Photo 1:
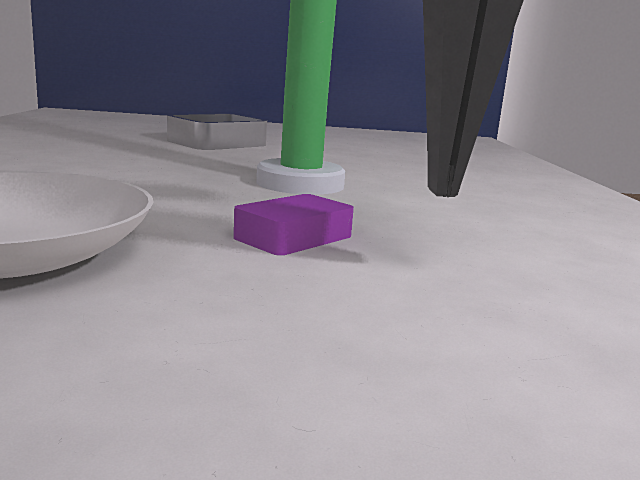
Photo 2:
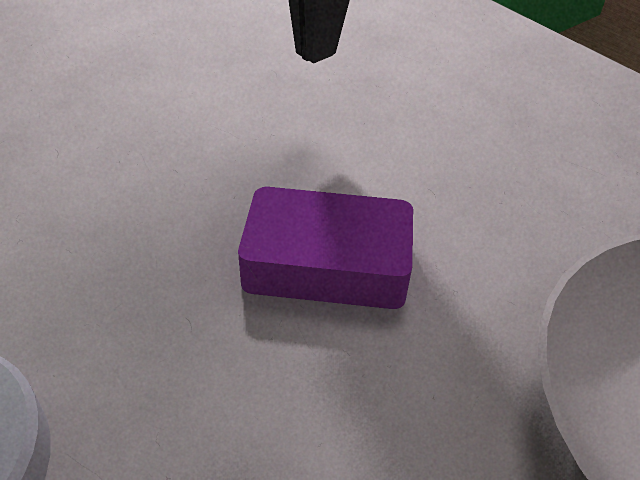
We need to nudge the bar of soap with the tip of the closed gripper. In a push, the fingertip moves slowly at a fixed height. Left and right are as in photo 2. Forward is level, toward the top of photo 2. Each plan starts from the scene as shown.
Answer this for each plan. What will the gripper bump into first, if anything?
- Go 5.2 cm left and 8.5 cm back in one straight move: Nothing
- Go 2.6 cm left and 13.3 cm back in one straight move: Nothing
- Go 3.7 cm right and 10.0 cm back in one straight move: Nothing
